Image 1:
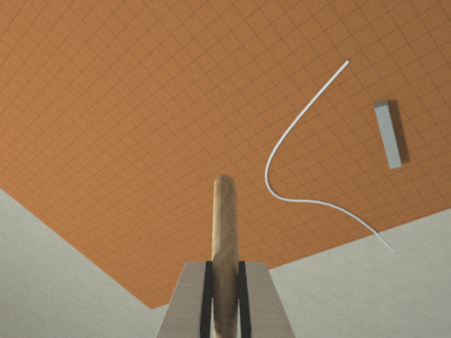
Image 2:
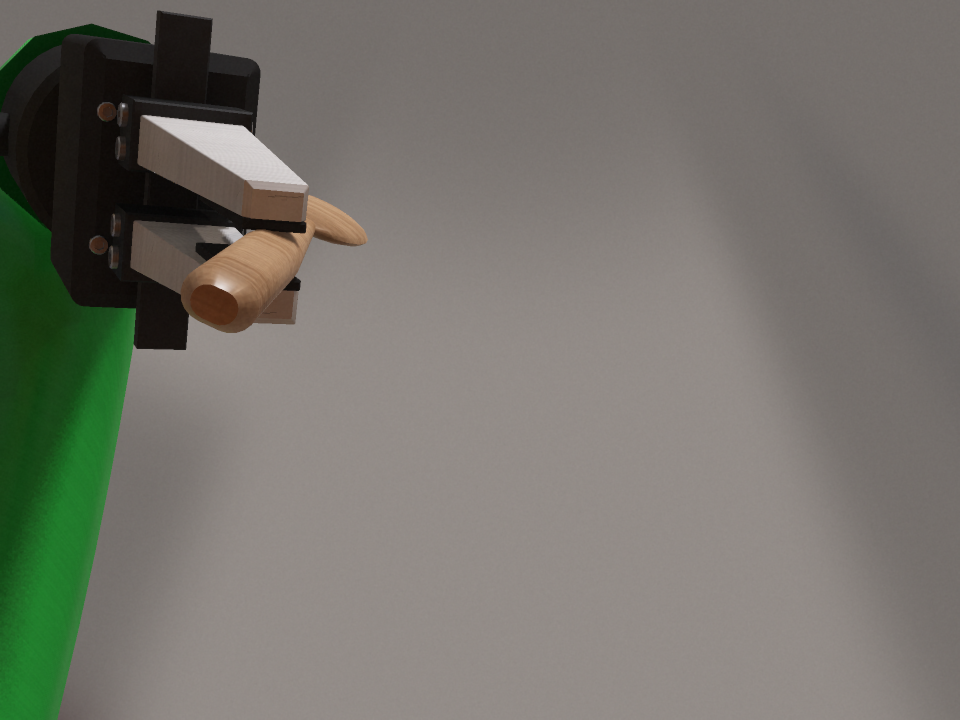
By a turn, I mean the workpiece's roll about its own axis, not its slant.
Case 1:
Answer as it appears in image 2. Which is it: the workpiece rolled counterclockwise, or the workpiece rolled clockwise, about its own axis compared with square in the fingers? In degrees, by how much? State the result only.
18.9° clockwise

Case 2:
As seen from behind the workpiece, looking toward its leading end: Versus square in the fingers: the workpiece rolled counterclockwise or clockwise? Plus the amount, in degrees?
18.9° counterclockwise

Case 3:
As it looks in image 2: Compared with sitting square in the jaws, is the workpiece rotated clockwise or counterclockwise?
clockwise
